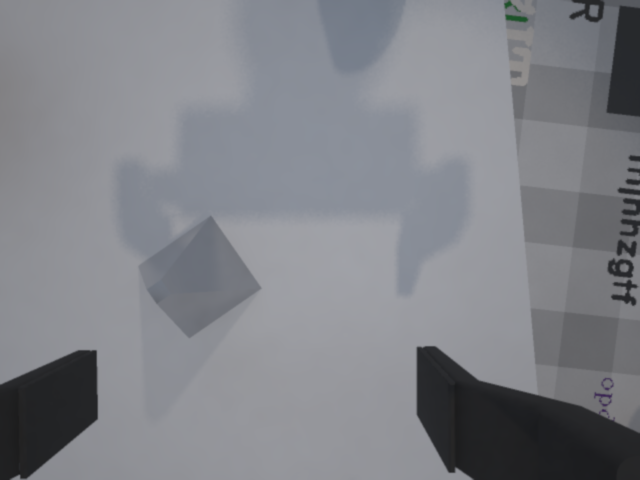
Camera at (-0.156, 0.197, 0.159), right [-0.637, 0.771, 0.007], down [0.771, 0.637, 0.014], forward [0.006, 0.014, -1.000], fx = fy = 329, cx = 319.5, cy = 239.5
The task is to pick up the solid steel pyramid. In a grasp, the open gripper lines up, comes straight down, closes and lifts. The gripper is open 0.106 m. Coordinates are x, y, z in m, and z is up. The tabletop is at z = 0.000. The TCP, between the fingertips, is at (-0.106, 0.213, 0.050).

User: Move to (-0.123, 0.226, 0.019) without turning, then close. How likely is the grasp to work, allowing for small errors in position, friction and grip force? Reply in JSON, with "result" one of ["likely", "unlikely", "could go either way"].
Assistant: {"result": "unlikely"}
